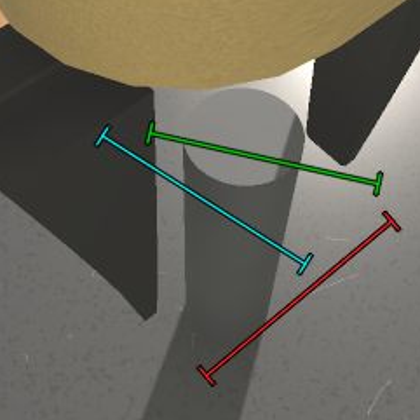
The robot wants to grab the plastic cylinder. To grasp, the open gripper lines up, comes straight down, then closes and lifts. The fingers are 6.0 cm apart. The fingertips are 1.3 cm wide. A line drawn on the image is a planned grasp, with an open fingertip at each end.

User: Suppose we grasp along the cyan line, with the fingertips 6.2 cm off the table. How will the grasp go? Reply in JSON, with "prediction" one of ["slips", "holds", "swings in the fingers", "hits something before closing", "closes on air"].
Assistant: {"prediction": "holds"}
